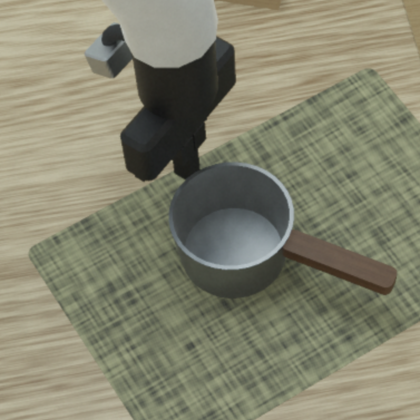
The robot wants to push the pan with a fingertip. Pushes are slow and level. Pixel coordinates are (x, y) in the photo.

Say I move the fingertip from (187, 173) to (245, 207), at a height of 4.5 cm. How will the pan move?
It slides, and turns clockwise by about 20° (seen from above).
